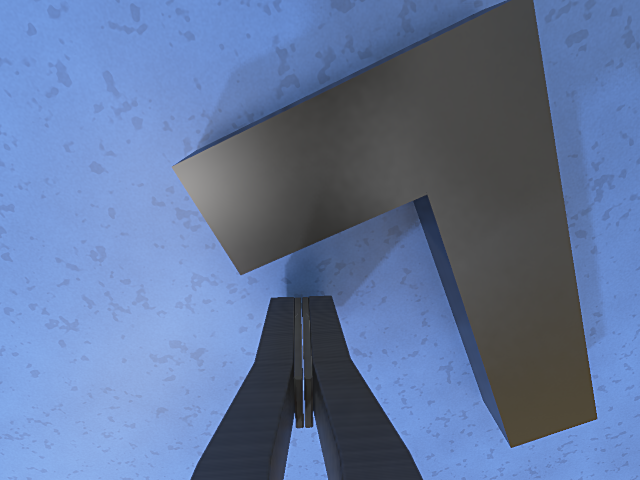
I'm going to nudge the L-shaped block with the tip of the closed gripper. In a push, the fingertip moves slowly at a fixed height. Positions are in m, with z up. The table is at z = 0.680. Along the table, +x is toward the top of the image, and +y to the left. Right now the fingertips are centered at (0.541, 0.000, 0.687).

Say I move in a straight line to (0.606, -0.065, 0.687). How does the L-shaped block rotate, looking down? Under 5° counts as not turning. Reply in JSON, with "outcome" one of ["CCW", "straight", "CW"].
{"outcome": "CW"}
